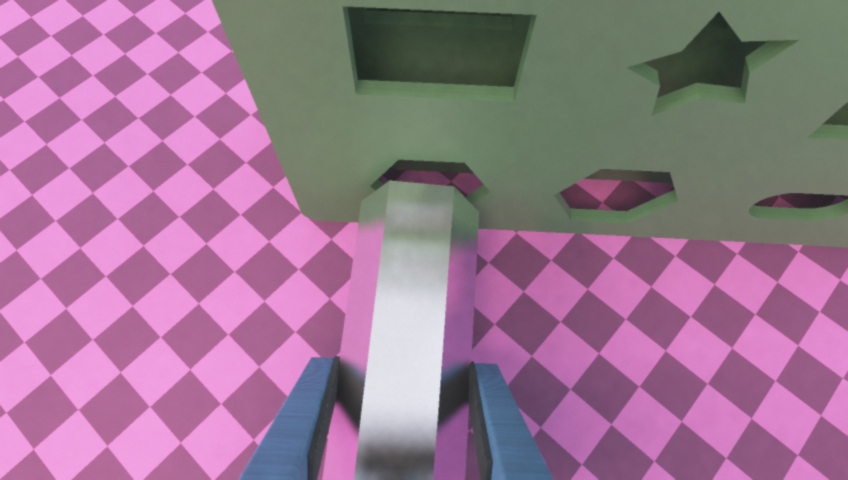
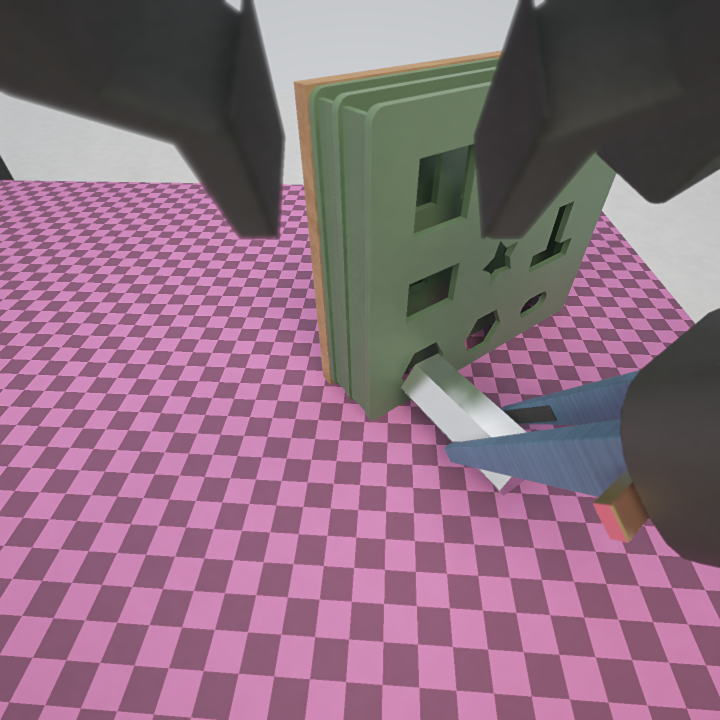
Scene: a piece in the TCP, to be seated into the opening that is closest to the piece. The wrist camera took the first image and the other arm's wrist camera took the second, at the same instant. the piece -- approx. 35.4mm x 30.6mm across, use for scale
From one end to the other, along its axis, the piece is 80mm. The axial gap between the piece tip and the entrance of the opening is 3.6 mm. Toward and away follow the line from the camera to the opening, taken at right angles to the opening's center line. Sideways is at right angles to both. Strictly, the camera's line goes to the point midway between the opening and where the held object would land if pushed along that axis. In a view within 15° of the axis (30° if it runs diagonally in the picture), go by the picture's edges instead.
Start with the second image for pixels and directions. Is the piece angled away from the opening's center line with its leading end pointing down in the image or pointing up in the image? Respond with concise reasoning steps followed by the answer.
Leading end at (423, 376)
50 mm back along its center line: (481, 432)
If it were straight, that would be at (484, 428)
The difference has a component of 5.2 px down in the image
At about 1.8 px/mm, that's 5.2 / 1.8 = 2.9 mm
Its back end leans asin(2.9 / 50) = 3° that way, so its leading end points up in the image
Answer: up
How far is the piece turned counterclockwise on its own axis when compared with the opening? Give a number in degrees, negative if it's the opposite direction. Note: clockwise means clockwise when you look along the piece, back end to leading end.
-1
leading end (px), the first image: (420, 206)
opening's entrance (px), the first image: (430, 189)
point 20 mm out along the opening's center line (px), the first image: (427, 251)
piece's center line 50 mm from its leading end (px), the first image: (403, 377)
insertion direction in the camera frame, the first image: [0.05, -0.91, 0.41]
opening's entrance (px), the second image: (423, 366)
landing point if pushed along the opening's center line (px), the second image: (419, 372)
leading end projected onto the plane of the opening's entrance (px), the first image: (420, 195)
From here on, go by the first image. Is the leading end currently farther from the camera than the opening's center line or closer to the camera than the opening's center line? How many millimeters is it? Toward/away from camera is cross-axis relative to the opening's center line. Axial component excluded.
farther, 4.5 mm
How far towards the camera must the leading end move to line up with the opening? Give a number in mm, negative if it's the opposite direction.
+4.5
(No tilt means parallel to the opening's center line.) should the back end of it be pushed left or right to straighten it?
right
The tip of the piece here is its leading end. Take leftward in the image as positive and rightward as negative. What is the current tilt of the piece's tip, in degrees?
-2°
